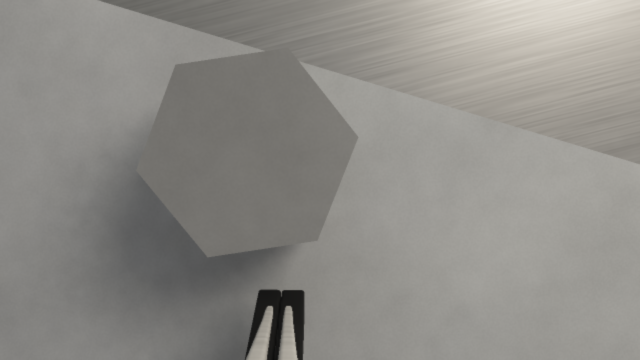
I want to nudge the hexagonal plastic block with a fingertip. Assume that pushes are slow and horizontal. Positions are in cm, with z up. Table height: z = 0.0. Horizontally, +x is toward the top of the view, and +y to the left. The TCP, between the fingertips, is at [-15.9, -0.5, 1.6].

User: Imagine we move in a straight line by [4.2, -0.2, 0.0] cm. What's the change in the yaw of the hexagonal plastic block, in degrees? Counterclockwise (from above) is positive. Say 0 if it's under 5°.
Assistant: 6

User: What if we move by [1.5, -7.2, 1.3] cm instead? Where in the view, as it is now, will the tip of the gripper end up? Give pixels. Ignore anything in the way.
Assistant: [504, 274]
